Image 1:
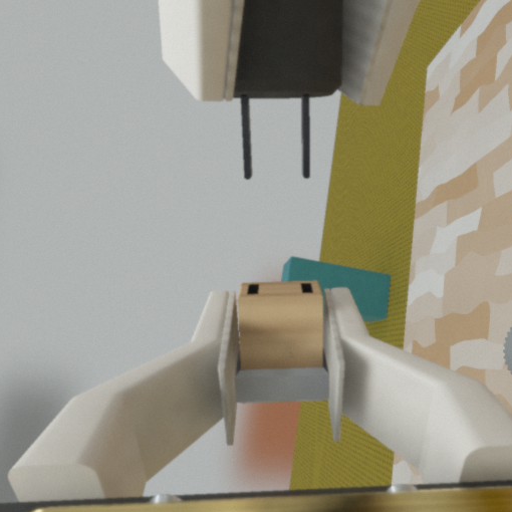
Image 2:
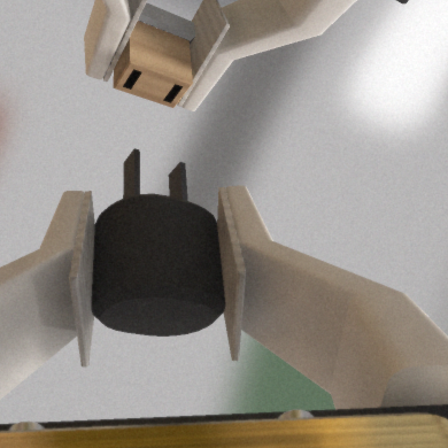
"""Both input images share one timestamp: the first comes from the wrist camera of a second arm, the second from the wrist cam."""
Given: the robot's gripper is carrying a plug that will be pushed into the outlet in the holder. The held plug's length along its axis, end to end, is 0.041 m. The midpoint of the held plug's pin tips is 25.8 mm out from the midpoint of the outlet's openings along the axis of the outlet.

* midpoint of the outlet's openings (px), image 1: x=280, y=288
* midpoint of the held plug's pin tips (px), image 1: x=277, y=177
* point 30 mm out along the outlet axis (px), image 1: x=277, y=158
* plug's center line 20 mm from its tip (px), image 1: x=274, y=80
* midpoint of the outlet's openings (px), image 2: x=152, y=86
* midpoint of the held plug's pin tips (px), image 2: x=154, y=161
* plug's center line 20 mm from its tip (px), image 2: x=156, y=231
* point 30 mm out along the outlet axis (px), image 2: x=155, y=174
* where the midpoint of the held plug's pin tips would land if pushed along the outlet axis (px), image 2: x=152, y=87
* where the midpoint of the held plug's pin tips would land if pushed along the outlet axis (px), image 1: x=279, y=287
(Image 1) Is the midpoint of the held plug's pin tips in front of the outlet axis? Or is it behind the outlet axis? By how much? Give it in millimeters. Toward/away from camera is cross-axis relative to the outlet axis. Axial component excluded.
behind, 0.4 mm
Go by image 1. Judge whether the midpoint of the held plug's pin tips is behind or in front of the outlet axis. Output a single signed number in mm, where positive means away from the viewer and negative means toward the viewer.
0.4
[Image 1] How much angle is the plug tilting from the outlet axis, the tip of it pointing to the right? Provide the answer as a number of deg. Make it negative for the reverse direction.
0.0
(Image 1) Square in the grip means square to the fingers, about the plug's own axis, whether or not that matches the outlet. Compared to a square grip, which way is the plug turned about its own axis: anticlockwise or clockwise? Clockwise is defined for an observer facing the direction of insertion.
clockwise
